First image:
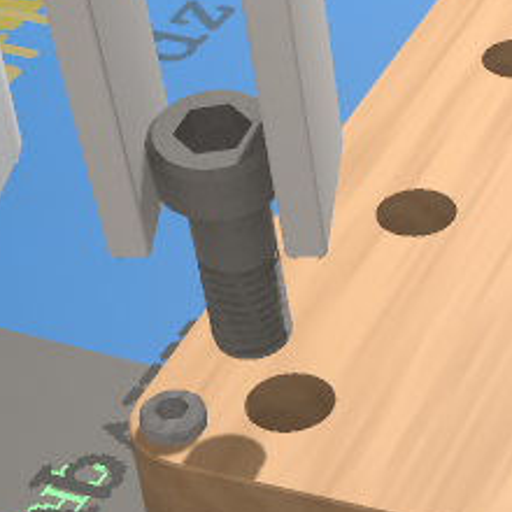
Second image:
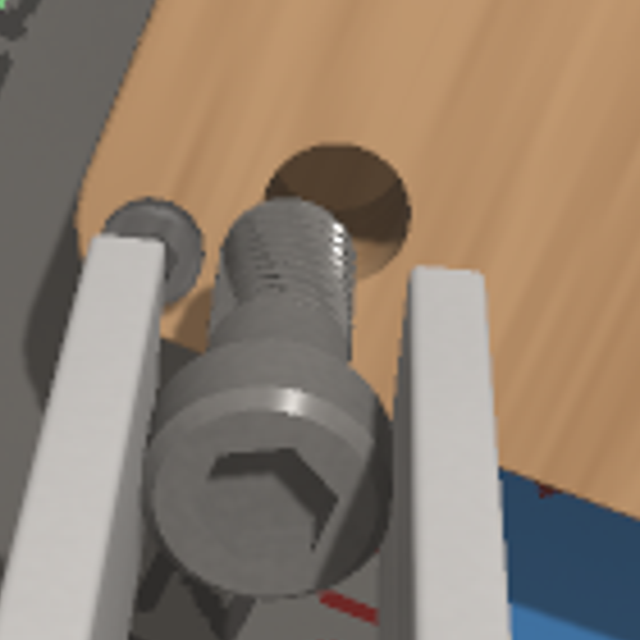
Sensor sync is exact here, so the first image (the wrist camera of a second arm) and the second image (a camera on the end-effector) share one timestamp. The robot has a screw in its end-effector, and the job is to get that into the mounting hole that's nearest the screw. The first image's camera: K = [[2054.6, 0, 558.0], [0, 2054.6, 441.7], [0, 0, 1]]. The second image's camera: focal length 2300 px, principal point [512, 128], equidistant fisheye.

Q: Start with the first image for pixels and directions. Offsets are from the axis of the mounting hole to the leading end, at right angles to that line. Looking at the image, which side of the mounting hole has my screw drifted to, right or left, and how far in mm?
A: Left, 2.6 mm
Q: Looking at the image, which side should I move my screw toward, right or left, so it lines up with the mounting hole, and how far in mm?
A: Right, 2.6 mm
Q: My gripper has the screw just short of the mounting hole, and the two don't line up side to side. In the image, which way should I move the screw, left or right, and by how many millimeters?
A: Right, 2.6 mm
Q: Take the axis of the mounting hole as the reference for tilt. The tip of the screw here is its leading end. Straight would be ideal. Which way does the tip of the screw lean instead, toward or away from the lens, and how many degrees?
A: Away from the lens, 7°
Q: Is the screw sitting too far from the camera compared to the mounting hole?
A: Yes
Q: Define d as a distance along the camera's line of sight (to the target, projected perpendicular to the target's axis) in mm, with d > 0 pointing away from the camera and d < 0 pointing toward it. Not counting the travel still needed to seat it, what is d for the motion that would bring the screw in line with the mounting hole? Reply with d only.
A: -0.8
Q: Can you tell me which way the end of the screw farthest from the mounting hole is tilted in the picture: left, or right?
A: Left
